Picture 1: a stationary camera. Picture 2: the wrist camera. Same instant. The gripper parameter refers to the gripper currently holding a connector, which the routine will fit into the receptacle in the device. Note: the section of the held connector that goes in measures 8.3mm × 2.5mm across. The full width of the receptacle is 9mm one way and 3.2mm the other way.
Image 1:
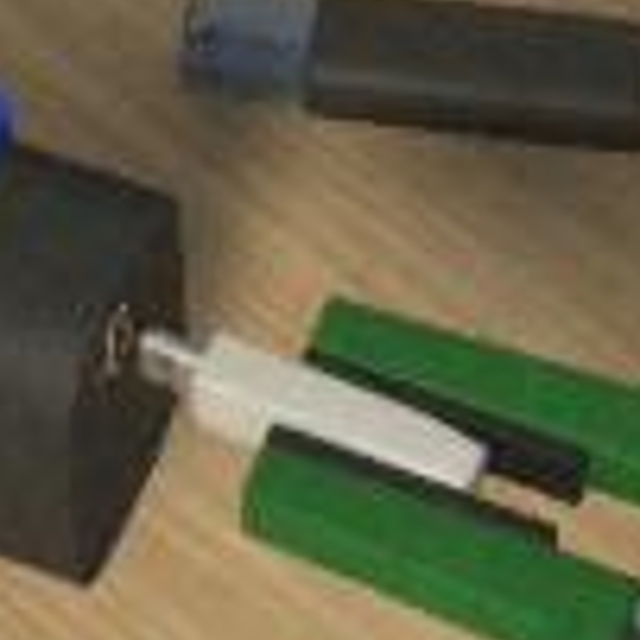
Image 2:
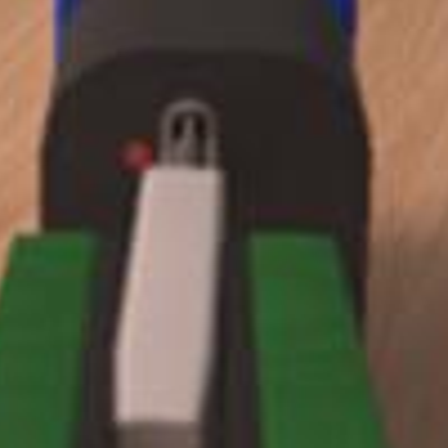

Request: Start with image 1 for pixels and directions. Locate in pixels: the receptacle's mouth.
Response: [118, 337]
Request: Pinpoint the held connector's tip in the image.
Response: [144, 351]
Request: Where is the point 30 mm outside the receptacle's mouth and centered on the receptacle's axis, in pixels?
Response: [391, 435]
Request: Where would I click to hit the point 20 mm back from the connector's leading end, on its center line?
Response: [321, 423]
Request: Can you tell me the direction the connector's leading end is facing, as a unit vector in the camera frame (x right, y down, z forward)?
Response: [-0.90, -0.35, 0.25]
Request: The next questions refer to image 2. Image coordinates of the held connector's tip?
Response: [187, 180]
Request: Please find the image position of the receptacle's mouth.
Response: [188, 155]
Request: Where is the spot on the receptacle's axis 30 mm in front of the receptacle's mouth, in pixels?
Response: [187, 370]
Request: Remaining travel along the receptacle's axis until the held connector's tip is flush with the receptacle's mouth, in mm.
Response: 2.9 mm
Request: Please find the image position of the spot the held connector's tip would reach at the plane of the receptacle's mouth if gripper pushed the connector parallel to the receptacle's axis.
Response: [187, 163]
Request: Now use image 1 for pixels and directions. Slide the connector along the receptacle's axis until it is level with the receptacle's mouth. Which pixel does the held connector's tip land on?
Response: [118, 341]
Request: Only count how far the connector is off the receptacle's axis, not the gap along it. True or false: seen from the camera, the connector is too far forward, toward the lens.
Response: False
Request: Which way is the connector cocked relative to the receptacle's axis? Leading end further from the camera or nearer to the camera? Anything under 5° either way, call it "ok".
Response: ok
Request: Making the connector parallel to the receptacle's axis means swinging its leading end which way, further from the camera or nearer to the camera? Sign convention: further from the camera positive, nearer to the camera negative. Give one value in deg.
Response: -1
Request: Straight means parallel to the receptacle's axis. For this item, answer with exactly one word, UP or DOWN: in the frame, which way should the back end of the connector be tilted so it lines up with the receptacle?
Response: UP
